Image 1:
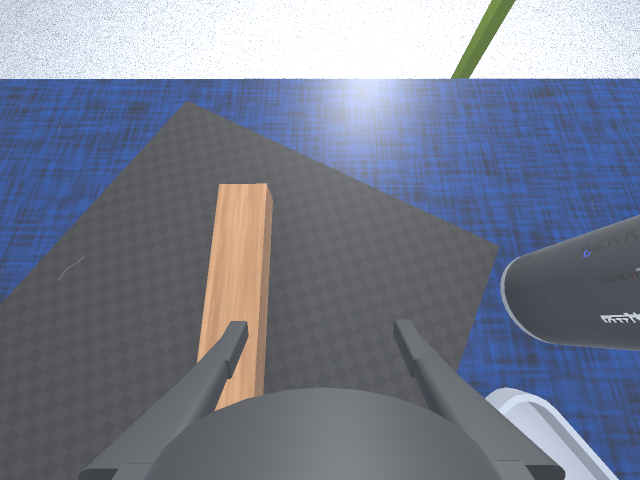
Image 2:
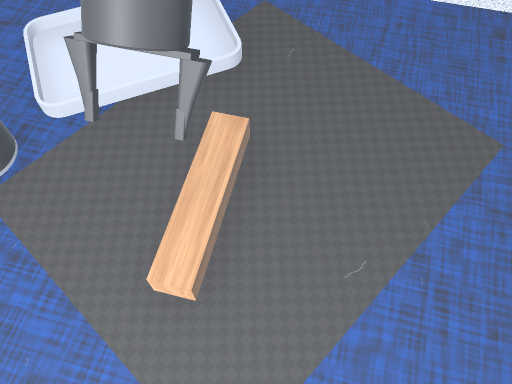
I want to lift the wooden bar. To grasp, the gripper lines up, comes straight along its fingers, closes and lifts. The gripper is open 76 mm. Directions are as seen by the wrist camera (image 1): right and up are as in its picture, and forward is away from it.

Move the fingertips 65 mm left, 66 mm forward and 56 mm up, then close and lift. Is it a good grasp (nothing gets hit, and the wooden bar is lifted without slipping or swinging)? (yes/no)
no
